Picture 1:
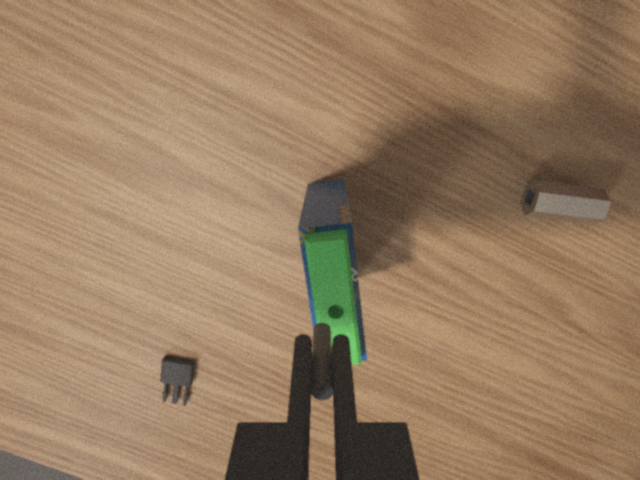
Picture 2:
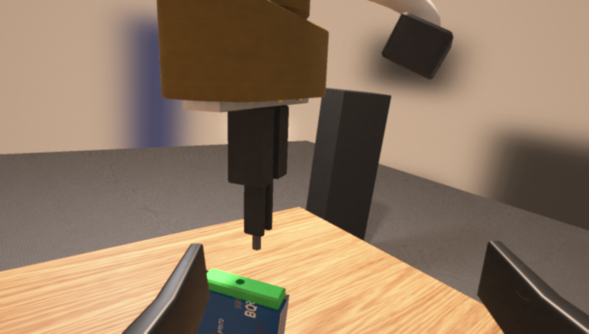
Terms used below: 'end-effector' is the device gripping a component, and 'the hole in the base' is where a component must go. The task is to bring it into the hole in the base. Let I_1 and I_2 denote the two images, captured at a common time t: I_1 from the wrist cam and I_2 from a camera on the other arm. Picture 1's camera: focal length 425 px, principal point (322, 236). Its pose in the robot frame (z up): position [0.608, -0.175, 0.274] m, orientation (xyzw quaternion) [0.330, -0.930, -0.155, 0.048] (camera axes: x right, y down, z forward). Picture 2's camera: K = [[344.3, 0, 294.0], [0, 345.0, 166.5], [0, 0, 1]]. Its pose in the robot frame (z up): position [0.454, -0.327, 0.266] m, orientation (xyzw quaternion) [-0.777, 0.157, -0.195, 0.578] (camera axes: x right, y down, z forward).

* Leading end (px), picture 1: (322, 329)
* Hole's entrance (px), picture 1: (335, 311)
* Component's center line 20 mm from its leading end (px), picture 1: (322, 366)
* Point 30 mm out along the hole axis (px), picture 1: (337, 350)
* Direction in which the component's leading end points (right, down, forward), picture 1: [0.00, -0.40, 0.92]
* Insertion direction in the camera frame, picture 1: [0.01, -0.32, 0.95]
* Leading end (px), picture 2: (256, 248)
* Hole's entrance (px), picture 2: (240, 281)
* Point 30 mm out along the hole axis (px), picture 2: (243, 247)
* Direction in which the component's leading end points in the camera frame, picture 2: [-0.04, 0.97, 0.24]
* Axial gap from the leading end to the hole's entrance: 29.4 mm
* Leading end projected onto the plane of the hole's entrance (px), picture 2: (253, 281)
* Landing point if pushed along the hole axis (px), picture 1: (322, 294)
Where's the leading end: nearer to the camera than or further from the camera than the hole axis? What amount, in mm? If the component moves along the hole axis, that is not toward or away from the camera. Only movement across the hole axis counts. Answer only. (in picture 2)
1.2 mm further
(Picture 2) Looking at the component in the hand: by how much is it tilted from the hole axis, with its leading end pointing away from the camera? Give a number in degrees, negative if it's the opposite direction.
-2
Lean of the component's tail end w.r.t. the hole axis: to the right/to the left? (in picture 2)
Left
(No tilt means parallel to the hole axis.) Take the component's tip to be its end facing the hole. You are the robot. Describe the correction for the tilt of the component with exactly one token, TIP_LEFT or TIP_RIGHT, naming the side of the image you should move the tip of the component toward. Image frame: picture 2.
TIP_LEFT
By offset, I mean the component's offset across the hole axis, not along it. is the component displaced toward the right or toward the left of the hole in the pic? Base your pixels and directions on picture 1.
toward the left
